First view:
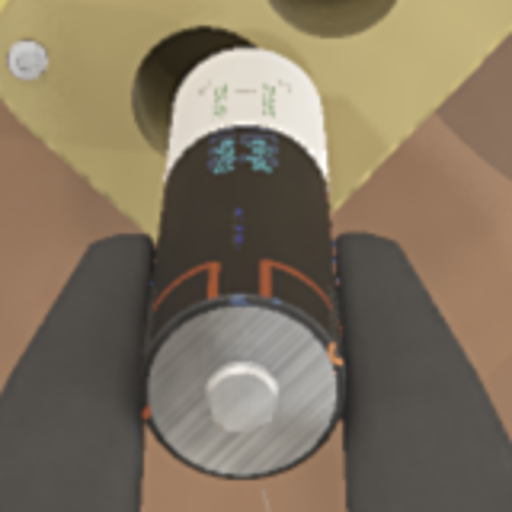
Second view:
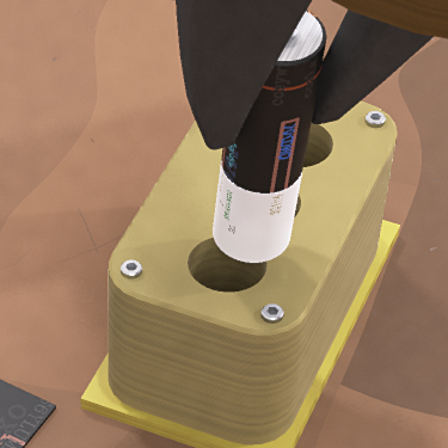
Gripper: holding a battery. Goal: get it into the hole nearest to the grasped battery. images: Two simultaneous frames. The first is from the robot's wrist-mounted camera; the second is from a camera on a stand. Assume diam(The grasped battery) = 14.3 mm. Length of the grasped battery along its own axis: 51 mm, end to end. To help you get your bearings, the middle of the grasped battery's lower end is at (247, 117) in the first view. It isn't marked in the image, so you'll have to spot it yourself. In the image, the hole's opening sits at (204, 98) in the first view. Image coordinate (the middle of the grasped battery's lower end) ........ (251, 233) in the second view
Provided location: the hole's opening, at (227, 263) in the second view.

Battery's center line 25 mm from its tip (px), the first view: (245, 231)
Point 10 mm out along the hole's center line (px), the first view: (202, 126)
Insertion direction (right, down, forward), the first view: [-0.02, -0.15, 0.99]
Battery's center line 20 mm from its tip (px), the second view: (262, 159)
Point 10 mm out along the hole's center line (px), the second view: (230, 224)
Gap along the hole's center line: 6.5 mm
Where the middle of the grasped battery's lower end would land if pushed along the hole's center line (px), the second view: (248, 258)
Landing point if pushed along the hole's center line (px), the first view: (247, 99)

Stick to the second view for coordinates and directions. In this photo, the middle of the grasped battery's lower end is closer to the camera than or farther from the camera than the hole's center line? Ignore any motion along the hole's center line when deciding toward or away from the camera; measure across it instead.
Farther

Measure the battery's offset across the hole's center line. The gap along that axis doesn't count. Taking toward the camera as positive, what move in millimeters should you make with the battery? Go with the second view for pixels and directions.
1.7 mm

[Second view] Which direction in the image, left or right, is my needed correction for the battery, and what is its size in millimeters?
Left, 3.9 mm

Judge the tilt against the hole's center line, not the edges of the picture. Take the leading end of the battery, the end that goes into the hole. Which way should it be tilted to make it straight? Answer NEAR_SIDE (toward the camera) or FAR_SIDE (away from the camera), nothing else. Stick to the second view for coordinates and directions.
NEAR_SIDE

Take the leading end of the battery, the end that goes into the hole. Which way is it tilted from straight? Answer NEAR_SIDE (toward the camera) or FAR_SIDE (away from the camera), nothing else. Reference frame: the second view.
FAR_SIDE

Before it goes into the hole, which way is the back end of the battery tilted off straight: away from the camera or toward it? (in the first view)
The back end is tilted 6.1° away from the camera.

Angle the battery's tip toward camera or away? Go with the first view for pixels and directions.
away
